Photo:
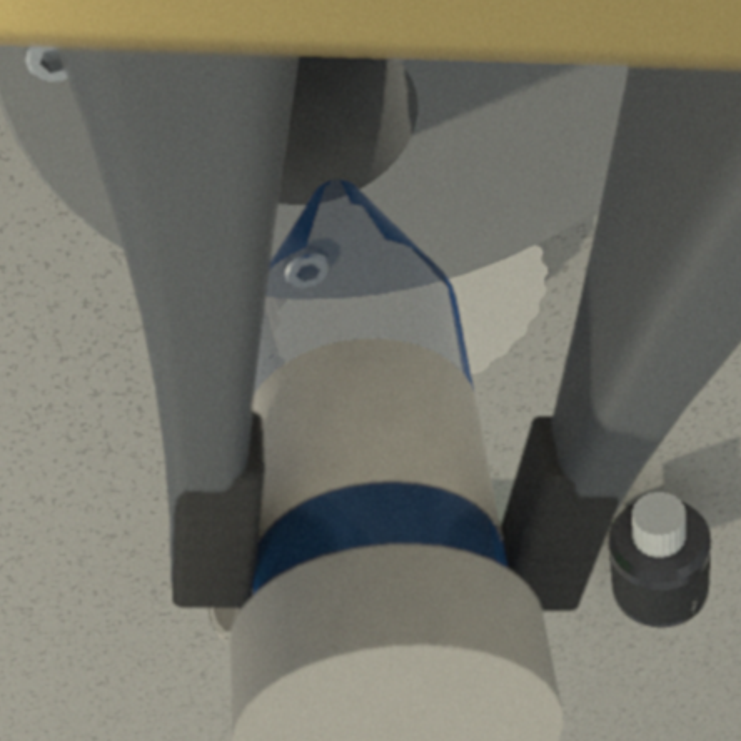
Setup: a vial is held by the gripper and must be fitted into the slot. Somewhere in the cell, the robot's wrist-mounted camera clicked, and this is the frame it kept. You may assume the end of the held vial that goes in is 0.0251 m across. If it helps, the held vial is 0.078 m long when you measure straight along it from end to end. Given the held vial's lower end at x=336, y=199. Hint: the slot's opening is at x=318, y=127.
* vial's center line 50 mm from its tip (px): x=370, y=502
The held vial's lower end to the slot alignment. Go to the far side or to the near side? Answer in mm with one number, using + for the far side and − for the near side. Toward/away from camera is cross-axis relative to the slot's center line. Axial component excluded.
-6
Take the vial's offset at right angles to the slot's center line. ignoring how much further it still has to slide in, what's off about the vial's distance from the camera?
it's too far
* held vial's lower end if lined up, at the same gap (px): x=329, y=161
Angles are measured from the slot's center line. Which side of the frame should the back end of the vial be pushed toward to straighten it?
Right
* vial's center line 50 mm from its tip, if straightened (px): x=441, y=517
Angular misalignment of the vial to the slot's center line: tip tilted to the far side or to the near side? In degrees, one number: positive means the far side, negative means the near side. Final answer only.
6.8
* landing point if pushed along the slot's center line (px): x=325, y=165
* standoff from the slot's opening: 7 mm
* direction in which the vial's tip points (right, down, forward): [-0.03, -0.76, 0.65]
